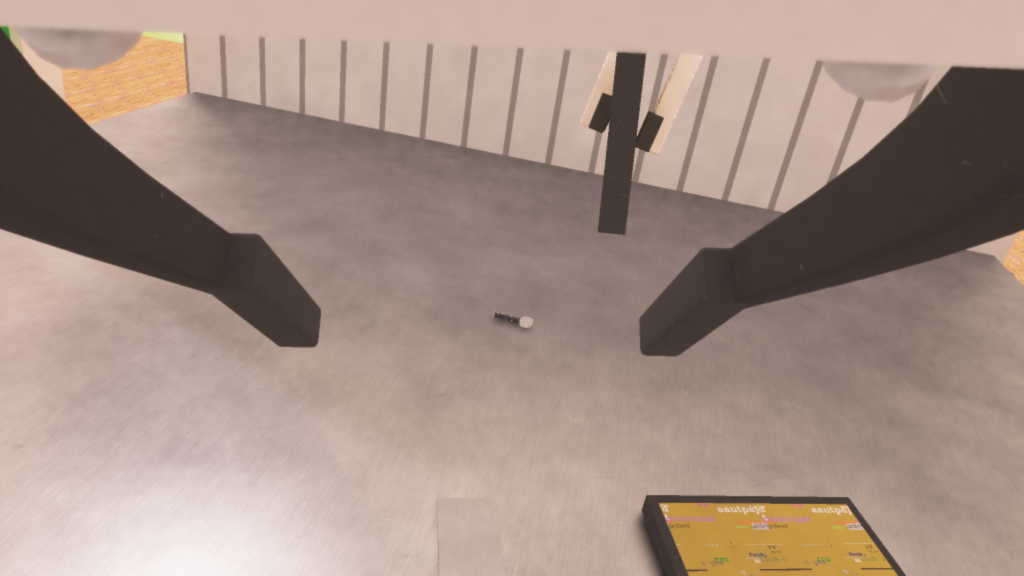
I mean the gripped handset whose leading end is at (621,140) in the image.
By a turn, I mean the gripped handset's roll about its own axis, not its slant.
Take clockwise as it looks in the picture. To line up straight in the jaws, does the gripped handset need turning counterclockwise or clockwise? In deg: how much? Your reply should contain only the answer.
Clockwise, 17 deg
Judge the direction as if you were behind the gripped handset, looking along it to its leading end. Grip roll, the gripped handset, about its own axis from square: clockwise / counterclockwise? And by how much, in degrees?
Clockwise, 17 deg
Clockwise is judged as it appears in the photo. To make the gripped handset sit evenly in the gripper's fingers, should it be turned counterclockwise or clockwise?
Clockwise
